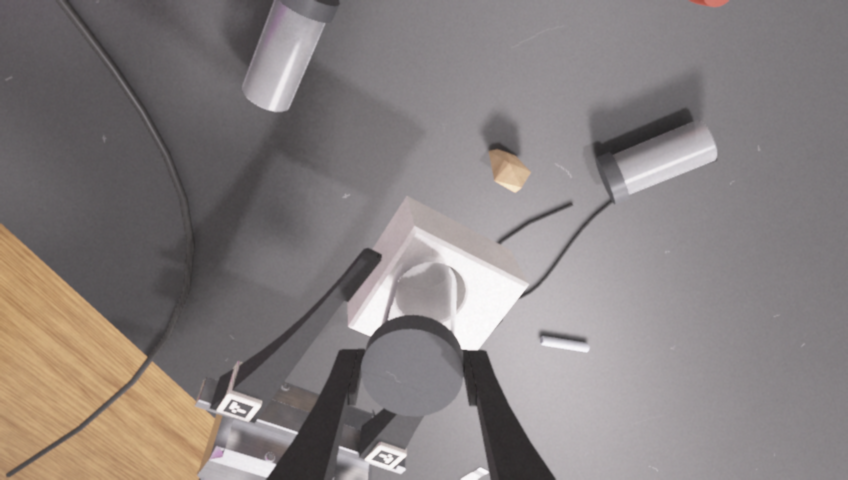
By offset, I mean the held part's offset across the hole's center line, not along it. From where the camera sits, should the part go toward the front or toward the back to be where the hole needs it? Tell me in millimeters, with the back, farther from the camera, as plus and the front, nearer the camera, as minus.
+8.7 mm
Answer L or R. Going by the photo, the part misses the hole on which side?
L
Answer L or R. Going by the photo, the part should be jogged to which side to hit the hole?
R
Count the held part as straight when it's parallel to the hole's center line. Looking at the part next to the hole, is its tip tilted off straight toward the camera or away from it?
Its tip is tilted off away from the camera.
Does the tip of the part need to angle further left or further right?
Further left
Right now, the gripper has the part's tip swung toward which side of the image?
Right
